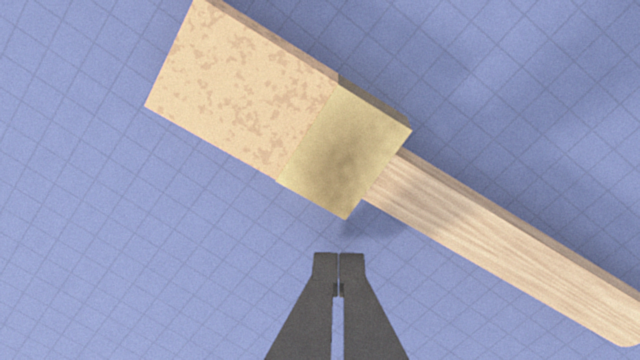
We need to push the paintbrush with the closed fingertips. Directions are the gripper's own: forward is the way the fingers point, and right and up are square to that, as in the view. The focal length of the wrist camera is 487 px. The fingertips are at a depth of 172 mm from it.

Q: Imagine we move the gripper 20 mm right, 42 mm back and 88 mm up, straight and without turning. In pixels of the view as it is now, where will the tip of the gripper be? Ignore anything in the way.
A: (444, 15)

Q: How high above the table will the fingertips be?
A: 48 mm

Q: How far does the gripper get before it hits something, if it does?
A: All the way

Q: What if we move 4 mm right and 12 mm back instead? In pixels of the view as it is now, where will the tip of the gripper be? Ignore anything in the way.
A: (351, 281)

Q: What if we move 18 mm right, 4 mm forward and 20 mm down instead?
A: (384, 297)
